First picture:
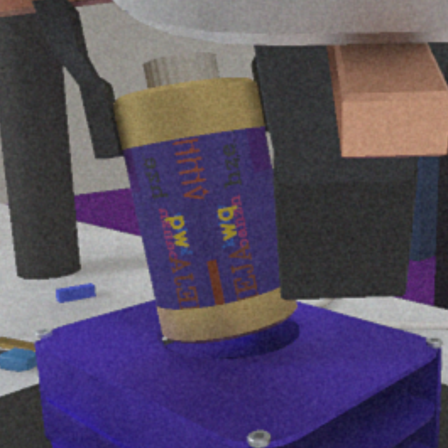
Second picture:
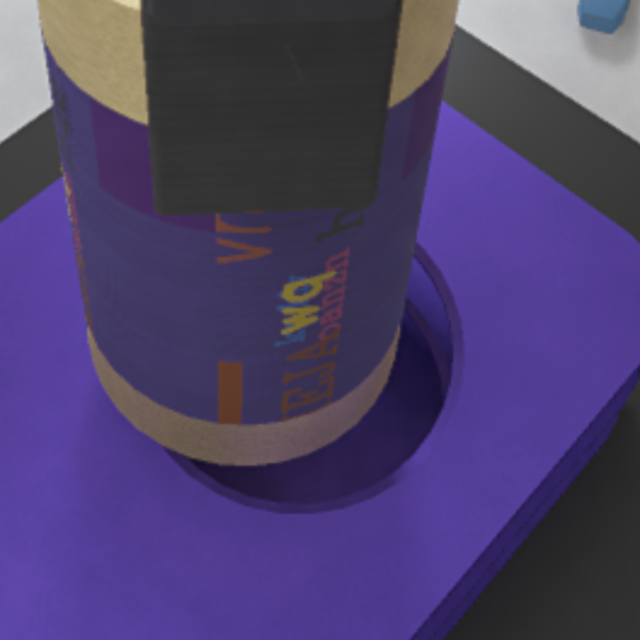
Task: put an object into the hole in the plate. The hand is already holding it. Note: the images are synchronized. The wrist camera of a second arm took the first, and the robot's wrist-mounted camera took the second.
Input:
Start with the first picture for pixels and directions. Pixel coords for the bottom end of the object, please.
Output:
[231, 321]

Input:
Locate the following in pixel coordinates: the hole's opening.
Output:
[232, 329]

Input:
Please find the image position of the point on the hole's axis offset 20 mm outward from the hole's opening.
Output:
[230, 287]

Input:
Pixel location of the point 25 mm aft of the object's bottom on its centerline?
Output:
[220, 265]

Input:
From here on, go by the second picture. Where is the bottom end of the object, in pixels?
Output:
[242, 320]

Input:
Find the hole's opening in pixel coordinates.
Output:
[294, 335]

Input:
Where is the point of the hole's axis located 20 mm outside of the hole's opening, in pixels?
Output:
[290, 286]

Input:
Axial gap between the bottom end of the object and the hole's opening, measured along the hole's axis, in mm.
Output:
7 mm

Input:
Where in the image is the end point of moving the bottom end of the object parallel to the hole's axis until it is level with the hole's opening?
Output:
[245, 337]

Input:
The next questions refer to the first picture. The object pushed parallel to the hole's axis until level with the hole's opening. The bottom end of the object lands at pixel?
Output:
[232, 337]

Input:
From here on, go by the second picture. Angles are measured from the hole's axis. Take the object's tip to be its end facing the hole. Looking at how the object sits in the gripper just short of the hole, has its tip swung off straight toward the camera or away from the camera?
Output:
Its tip has swung 8° toward the camera.

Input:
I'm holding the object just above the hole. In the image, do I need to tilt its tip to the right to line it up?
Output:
Yes

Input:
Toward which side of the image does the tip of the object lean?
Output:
Left

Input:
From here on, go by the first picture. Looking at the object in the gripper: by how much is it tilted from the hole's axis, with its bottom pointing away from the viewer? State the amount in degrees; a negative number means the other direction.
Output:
-5

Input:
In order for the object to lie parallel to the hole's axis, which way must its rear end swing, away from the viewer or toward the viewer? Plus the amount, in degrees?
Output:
5 deg toward
